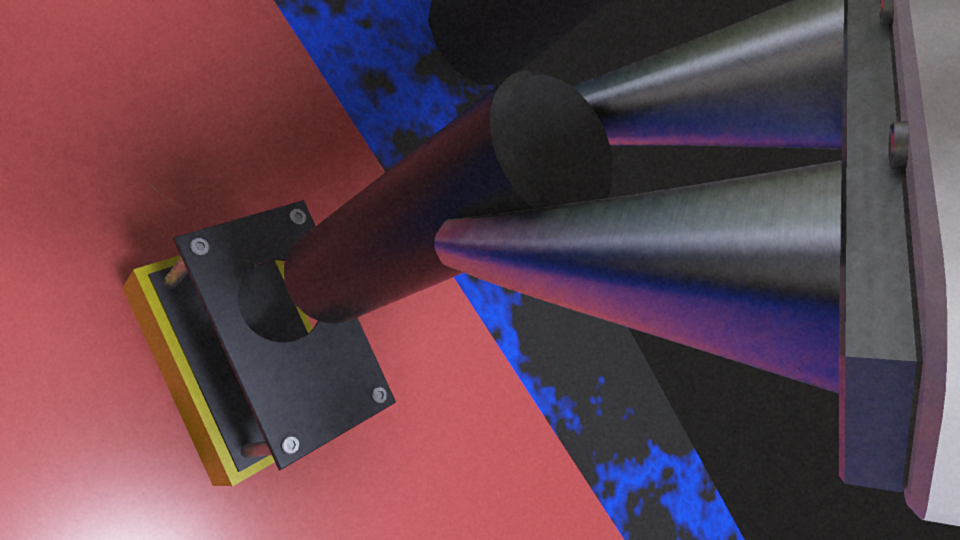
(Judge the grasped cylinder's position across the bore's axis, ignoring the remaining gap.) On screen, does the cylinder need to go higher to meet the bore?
Yes

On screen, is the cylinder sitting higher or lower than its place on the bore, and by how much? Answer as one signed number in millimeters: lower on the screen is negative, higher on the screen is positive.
-2.9 mm
